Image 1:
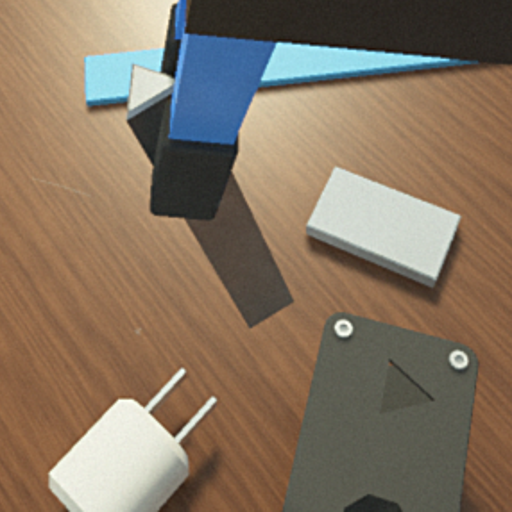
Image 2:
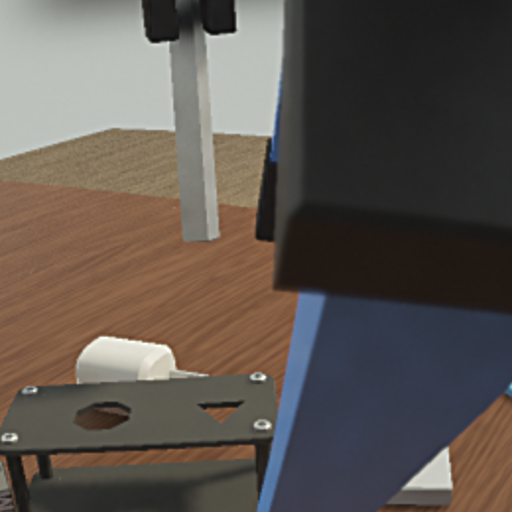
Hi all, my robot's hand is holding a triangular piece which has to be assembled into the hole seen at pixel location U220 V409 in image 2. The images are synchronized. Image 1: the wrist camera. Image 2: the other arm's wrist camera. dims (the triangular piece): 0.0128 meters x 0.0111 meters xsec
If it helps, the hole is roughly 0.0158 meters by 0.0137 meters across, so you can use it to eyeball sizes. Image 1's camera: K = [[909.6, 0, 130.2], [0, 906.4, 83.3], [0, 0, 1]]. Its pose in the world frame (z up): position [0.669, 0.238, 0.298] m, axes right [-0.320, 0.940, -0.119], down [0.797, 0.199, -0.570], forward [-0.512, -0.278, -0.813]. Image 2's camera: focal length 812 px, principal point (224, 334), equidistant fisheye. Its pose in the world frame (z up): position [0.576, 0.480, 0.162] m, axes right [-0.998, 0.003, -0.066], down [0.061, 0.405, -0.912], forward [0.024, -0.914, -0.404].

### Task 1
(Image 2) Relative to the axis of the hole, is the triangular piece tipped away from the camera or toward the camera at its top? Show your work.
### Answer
If it were straight, the triangular piece would be seen about 73° from end-on
It's seen about 86° from end-on
Its top leans 86 - 73 = 13° away from the camera, so its tip points toward the camera
=> away
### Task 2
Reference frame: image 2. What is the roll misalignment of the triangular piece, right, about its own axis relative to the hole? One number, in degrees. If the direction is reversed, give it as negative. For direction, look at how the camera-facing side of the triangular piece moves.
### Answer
15
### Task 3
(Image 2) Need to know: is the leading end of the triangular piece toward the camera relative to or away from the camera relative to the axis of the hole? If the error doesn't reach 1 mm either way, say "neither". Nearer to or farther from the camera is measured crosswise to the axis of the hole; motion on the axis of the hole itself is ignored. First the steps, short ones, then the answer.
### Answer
Image 2: tip at (203, 241), hole at (220, 409)
Image 1: tip at (265, 305), hole at (401, 390)
Let g be the gap along the axis, d the offset away from image 2's camera, and s the offset to the right in image 2
s ≈ -1.3 mm
In image 2 it looks 56.5 mm out along the axis: 0.87 g + 0.49 d = 56.5
In image 1 it looks -36.3 mm across the axis (right is positive): -0.97 d - 0.24 s = -36.3
Solving: g = 43.7 mm, d = 37.7 mm
=> away
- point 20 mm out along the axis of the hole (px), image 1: (411, 367)
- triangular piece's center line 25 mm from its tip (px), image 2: (198, 167)
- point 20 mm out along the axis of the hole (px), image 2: (216, 351)
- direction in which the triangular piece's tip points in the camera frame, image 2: [0.07, 0.98, 0.18]
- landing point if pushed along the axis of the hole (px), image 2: (212, 358)
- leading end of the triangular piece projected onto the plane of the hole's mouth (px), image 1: (265, 361)
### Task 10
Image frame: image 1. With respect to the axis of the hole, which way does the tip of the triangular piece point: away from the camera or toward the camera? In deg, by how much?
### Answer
0°
